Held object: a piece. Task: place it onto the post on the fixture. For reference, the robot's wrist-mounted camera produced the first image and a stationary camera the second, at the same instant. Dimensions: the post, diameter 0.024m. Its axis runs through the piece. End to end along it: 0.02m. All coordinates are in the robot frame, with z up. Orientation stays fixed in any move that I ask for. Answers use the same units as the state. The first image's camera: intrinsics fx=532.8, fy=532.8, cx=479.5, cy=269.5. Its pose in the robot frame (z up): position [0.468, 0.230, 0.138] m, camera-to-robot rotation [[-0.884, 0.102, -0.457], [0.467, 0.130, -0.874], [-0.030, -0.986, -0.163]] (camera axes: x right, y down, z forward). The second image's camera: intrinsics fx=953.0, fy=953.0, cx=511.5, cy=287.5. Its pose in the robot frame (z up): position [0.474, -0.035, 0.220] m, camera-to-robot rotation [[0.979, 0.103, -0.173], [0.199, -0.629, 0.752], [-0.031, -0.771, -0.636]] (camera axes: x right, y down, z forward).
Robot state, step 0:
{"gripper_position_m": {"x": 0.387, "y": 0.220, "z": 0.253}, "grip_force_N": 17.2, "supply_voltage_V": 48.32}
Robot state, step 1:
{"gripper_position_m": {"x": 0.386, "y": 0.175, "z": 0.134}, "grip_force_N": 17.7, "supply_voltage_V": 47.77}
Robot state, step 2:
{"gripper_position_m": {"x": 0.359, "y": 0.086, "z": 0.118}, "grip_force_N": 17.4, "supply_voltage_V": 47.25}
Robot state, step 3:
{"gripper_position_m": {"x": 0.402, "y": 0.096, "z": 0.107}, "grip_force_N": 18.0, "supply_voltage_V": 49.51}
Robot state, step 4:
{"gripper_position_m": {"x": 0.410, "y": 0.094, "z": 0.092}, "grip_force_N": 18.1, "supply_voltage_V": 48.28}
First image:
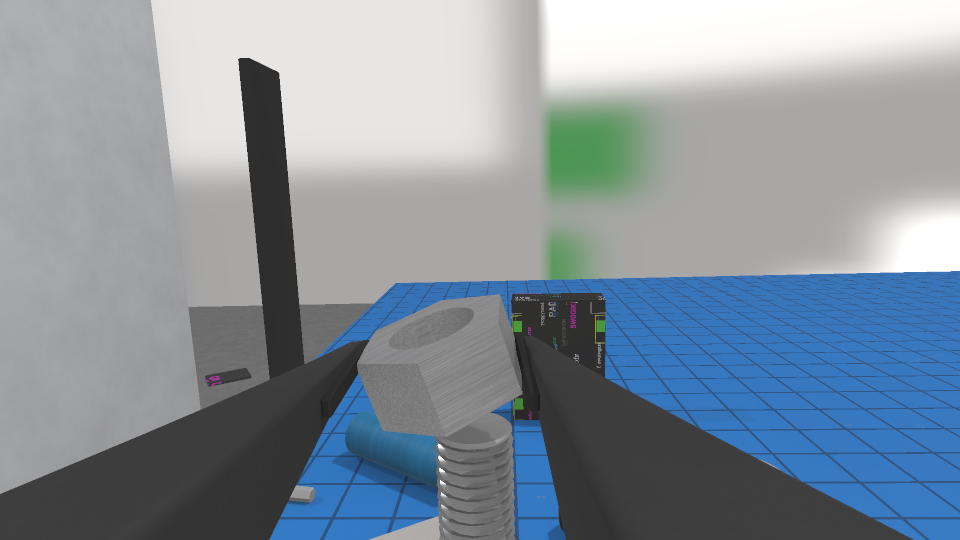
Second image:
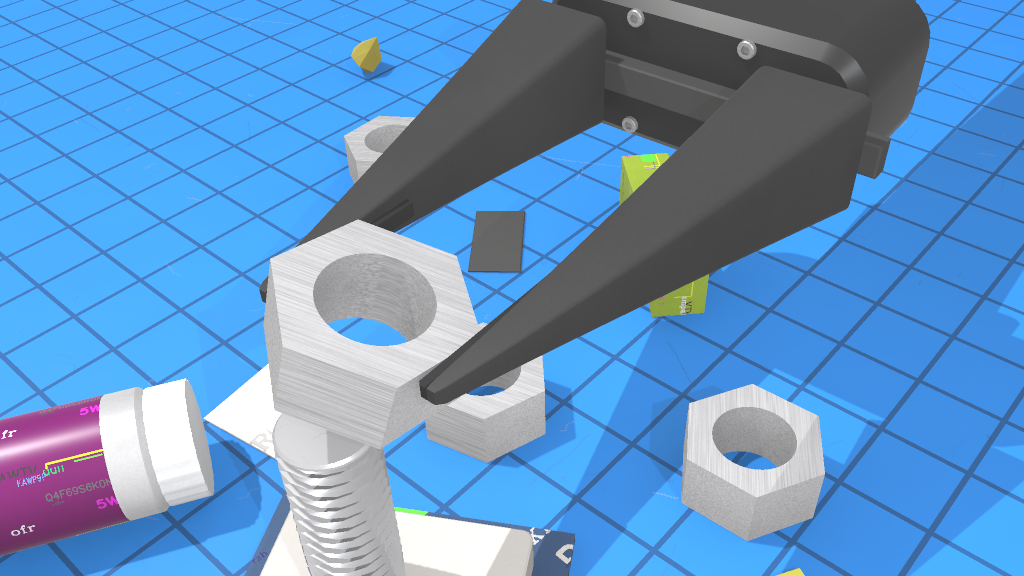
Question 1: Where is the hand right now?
{"x": 0.410, "y": 0.094, "z": 0.092}
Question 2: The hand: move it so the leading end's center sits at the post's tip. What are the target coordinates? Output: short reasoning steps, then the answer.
Now at {"x": 0.410, "y": 0.094, "z": 0.092}
Move by {"x": -0.008, "y": -0.006, "z": -0.015}
x: 0.410 - 0.008 = 0.402
y: 0.094 - 0.006 = 0.088
z: 0.092 - 0.015 = 0.077
So: {"x": 0.402, "y": 0.088, "z": 0.077}
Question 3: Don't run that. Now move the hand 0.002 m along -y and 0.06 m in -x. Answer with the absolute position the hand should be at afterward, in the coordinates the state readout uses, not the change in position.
{"x": 0.350, "y": 0.092, "z": 0.092}
